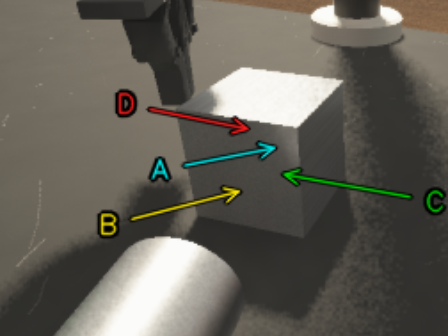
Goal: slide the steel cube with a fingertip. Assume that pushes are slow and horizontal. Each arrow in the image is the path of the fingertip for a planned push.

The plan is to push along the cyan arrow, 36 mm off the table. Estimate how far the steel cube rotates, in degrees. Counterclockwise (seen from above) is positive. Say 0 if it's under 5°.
19
